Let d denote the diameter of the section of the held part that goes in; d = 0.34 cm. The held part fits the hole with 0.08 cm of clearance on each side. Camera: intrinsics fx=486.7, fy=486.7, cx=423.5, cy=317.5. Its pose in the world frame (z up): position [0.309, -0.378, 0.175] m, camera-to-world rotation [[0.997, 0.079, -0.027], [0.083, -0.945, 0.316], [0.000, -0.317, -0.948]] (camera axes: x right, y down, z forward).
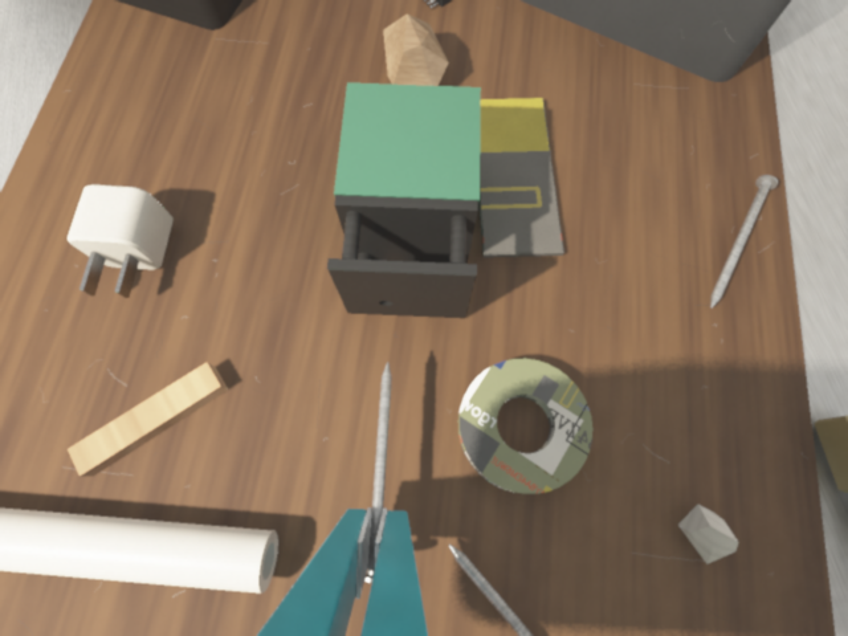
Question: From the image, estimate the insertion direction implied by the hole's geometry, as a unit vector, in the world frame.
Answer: [-0.04, 1.00, 0.00]
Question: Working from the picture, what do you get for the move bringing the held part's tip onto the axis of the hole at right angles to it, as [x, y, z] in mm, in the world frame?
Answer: [-2.6, -0.1, -4.5]
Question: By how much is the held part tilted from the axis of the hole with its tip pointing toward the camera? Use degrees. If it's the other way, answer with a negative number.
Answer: 0
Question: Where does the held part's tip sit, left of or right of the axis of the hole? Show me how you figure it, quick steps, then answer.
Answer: Tip at (387, 362), hole at (385, 303)
Gap along the axis ≈ 22.4 mm
Pushed straight in, it lands at (392, 299)
Its miss has a component of 6.2 px right
Scale that way ≈ 2.88 px/mm
Offset = 6.2 / 2.88 = 2.2 mm
Answer: Right
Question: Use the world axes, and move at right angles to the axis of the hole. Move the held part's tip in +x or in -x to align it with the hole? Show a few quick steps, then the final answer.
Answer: Move right ≈ -2.1 mm, along [0.99, 0.04, -0.09]
Move away from the camera ≈ 4.7 mm, along [-0.09, 0.00, -1.00]
x: -2.1 × 0.99 + 4.7 × -0.09 = -2.5 mm
Answer: -x
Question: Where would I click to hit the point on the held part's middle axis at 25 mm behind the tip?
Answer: (382, 440)
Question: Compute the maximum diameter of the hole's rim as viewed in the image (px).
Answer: 14
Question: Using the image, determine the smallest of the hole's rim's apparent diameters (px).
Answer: 5
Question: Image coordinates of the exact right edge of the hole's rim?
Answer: (392, 303)
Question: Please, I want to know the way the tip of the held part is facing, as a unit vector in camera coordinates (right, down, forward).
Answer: [0.05, -0.95, 0.31]
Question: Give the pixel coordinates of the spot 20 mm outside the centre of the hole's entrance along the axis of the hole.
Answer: (381, 358)
